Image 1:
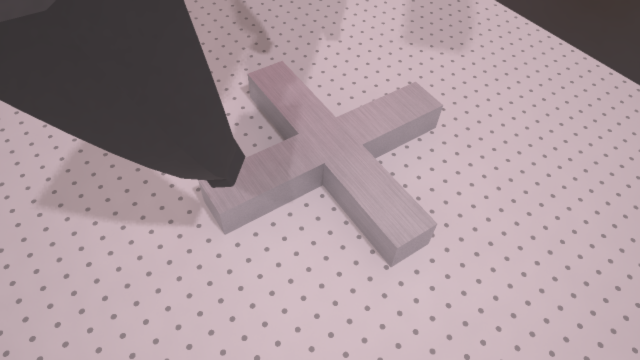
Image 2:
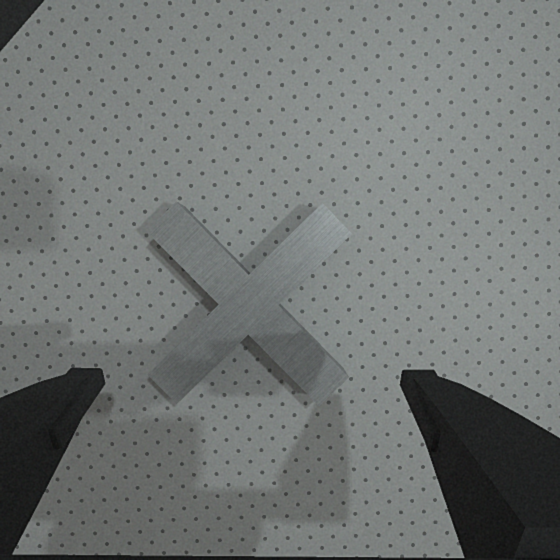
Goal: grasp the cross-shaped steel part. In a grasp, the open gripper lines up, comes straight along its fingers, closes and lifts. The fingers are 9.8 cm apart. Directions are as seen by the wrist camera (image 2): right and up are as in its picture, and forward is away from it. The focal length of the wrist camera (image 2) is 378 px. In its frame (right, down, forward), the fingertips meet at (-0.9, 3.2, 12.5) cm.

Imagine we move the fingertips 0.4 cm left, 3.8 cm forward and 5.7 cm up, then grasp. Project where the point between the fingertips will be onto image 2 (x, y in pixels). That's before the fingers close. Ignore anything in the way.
(250, 223)

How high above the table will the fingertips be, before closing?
1.9 cm

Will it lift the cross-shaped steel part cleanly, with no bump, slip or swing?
No.

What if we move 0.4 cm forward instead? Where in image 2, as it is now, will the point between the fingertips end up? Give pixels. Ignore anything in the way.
(252, 373)

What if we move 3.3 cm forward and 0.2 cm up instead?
(257, 350)

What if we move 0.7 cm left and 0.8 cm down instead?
(230, 401)

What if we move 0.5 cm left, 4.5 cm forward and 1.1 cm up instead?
(247, 326)
